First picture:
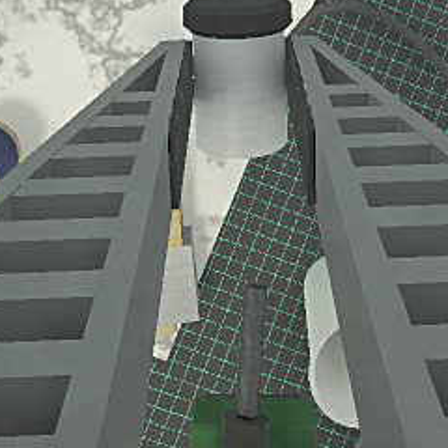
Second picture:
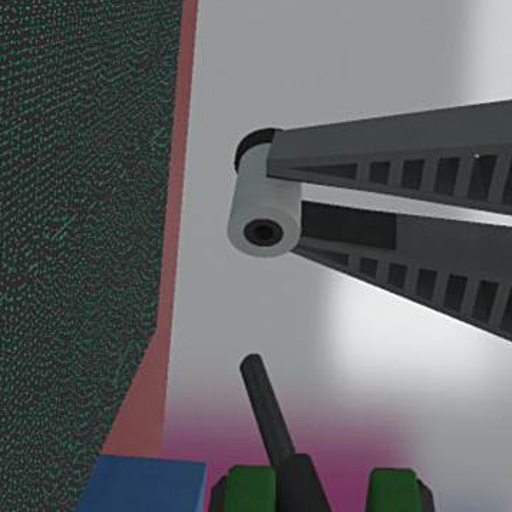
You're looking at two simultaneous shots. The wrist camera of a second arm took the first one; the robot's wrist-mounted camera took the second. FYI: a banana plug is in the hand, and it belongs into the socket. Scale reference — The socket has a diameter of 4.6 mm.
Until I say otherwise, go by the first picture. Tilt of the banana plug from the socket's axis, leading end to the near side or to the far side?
Far side
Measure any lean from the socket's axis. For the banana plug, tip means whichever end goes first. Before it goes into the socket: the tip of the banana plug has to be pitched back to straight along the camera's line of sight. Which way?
Toward the lens
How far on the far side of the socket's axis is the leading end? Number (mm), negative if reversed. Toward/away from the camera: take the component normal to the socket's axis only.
0.0
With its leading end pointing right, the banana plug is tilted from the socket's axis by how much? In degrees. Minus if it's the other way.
7
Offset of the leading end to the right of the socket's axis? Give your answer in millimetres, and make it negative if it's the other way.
1.7
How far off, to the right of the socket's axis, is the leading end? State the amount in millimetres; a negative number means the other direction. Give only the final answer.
1.7
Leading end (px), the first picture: (255, 282)
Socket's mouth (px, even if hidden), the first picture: (241, 139)
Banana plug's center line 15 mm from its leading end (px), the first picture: (247, 393)
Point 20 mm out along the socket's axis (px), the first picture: (245, 256)
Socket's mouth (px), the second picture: (263, 232)
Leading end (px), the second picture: (249, 360)
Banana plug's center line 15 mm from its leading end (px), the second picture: (281, 451)
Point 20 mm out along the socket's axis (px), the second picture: (252, 327)
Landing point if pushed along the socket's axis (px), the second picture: (263, 238)
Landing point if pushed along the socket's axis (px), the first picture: (251, 138)
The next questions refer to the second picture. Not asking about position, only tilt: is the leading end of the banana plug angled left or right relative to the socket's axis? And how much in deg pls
24 degrees left
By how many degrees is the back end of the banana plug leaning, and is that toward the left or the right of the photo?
24°, toward the right.
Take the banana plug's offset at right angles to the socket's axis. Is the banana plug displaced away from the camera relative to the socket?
Yes
